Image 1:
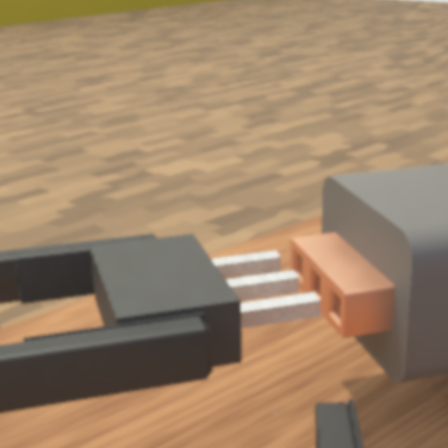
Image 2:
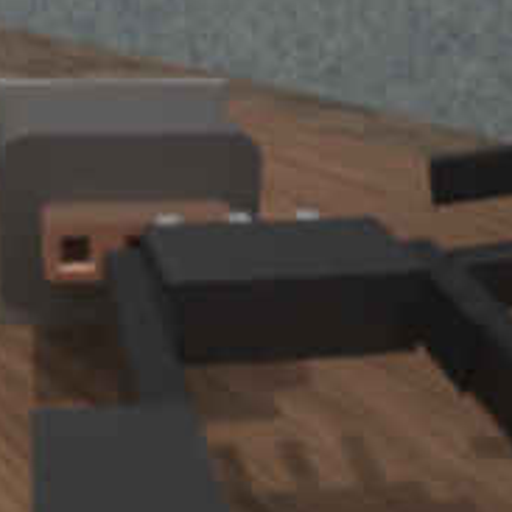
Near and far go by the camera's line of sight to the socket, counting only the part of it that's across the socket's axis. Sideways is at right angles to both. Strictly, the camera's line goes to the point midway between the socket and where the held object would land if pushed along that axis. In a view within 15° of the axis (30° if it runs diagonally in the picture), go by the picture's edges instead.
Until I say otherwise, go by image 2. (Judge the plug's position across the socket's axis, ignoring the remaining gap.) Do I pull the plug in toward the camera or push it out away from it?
Push it out away from the camera, 0.9 mm.
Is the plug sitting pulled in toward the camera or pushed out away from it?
Pulled in toward the camera, 0.9 mm.
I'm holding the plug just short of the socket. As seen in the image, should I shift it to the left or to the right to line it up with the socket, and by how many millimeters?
To the left, 16.9 mm
